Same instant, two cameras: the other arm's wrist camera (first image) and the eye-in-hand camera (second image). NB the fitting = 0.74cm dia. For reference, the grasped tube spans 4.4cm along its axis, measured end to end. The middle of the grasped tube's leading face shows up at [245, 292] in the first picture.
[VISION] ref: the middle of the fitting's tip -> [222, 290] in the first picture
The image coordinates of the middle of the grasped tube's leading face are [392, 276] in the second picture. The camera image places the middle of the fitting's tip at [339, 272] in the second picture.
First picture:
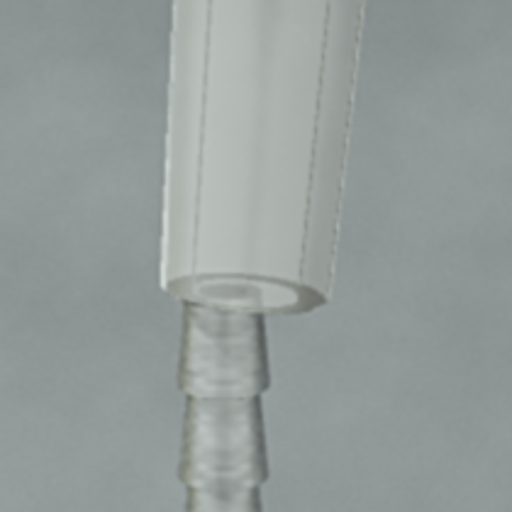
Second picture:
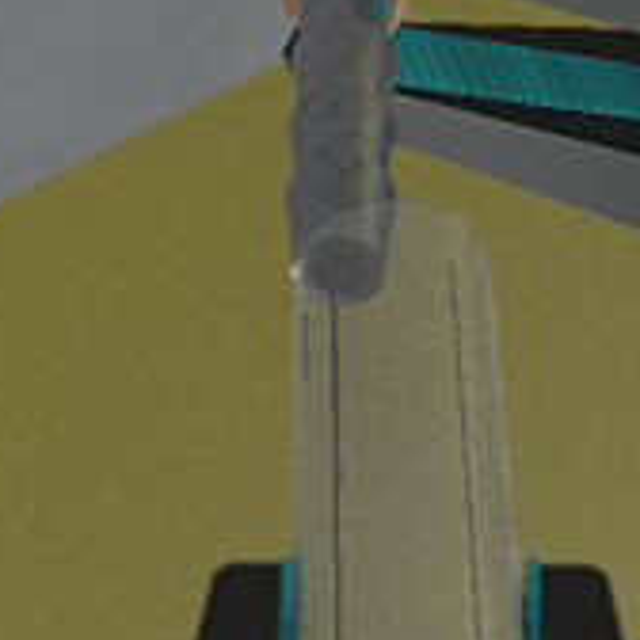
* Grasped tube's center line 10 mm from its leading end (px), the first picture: [257, 142]
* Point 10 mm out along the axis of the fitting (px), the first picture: [223, 144]
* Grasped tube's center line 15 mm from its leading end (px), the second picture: [399, 437]
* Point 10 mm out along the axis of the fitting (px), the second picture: [336, 385]
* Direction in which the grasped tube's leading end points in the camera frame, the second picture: [-0.04, -0.77, 0.64]
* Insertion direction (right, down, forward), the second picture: [-0.01, -0.81, 0.58]
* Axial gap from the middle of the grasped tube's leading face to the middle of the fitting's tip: 0.6 mm
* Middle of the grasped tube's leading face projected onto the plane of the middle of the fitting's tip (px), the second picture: [392, 270]
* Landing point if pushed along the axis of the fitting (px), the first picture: [245, 301]

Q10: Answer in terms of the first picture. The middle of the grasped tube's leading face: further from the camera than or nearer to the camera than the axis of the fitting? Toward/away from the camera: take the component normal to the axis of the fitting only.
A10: Nearer

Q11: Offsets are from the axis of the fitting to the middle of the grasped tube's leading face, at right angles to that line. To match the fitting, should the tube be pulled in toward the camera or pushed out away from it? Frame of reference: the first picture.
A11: Pushed out

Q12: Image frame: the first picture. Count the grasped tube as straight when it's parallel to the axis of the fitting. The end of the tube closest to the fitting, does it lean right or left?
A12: It leans left.

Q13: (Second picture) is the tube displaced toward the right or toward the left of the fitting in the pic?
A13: toward the right
